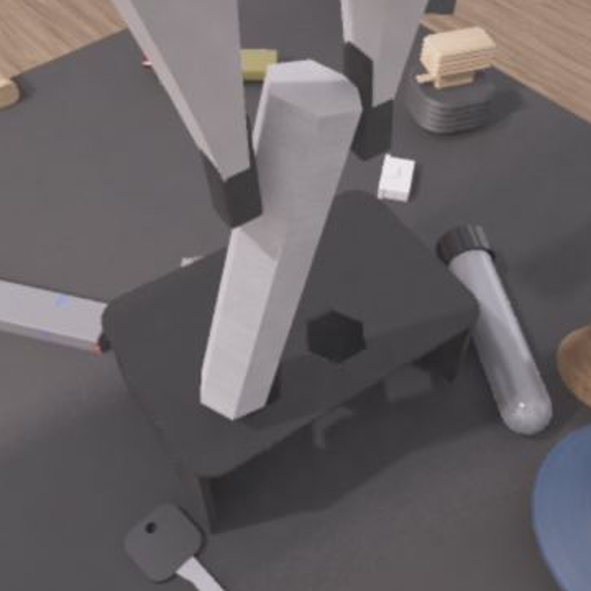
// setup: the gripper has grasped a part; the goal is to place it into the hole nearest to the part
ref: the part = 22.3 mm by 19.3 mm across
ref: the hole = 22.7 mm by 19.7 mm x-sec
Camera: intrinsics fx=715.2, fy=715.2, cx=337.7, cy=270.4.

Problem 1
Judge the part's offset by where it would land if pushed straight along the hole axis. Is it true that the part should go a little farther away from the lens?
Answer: Yes

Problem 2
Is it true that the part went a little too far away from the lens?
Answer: No

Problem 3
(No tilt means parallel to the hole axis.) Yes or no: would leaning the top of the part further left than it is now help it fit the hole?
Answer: yes

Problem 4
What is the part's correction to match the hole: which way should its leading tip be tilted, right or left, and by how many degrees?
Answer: Right, 13 degrees

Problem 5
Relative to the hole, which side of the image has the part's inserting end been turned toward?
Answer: Left

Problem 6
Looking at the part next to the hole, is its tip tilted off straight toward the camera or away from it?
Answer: Its tip is tilted off toward the camera.

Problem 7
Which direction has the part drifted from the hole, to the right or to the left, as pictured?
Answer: It has drifted to the left.

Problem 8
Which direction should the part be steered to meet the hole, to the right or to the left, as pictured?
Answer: It should be steered to the right.
